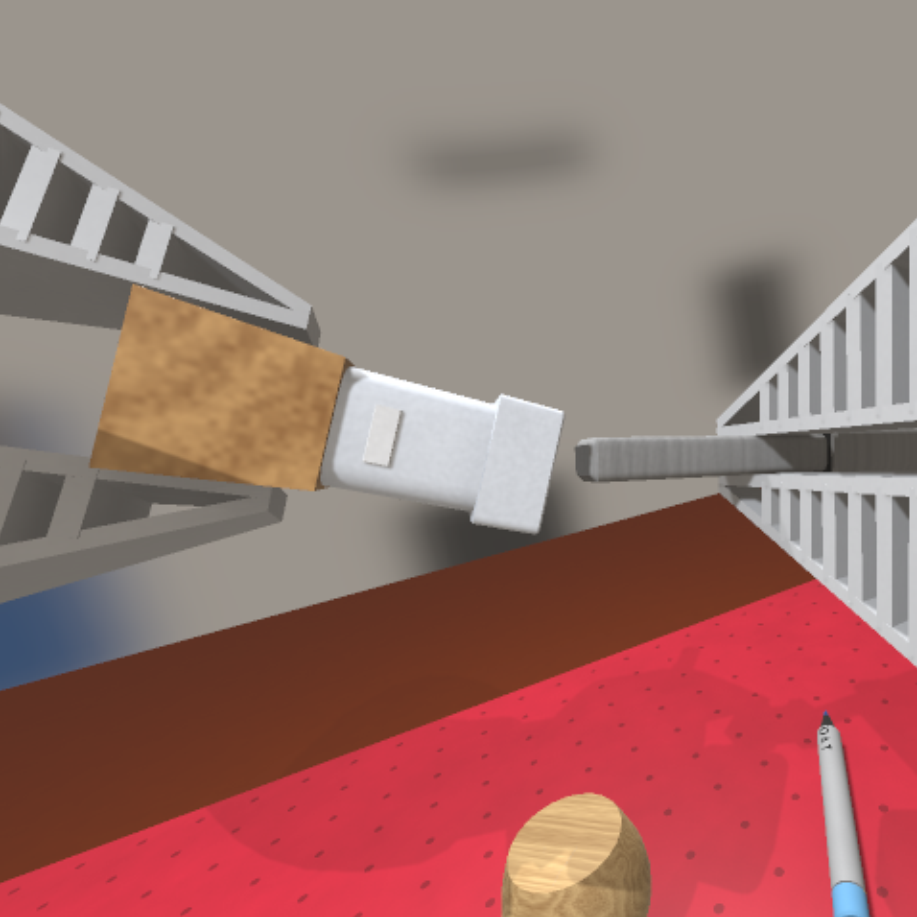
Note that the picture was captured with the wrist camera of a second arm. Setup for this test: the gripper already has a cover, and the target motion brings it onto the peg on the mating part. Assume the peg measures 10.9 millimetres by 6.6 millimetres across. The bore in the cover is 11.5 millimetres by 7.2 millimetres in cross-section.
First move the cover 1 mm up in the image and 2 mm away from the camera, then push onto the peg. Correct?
No. That move goes the wrong way. Swing the cover's tail end 15 degrees down in the image, pivoting on its leading end. Move the cover 1 mm up in the image and 2 mm toward the camera. Then guide it straight on.
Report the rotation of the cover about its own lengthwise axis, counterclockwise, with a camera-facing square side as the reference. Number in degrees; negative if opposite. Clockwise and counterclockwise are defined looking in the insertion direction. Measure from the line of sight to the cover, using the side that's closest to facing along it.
0
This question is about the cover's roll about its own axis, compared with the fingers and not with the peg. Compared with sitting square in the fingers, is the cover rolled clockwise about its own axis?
yes
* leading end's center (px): (540, 471)
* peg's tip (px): (582, 460)
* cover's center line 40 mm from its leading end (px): (197, 395)
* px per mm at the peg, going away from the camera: 1.6
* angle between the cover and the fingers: 5 degrees
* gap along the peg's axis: 6 mm
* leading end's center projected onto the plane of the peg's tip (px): (580, 469)
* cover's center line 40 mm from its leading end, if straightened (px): (189, 485)
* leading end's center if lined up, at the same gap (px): (541, 461)
